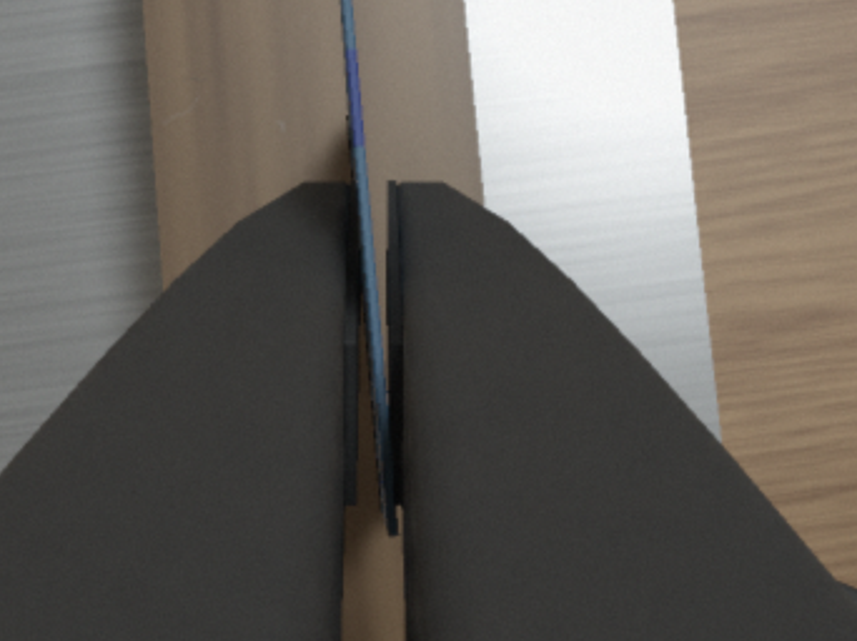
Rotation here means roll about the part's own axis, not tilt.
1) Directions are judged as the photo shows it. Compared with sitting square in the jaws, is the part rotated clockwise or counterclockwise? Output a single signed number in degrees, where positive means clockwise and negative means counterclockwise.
-5.0
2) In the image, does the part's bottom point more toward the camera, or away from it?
Away
